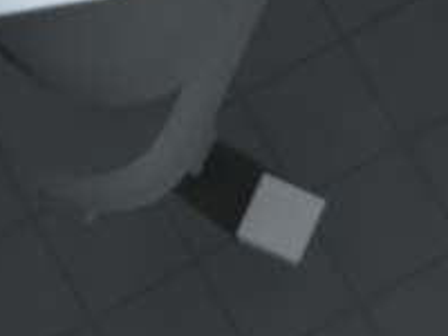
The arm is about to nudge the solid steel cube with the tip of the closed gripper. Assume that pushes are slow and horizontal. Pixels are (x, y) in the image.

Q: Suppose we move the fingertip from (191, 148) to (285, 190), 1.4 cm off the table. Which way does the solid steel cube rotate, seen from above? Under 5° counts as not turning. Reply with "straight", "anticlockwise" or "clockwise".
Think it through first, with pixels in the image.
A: In the image, it goes mostly right.
The center of mass is at (280, 221).
The push's line passes above the center of mass.
Pushing right, above the center of mass, turns it clockwise.
Answer: clockwise
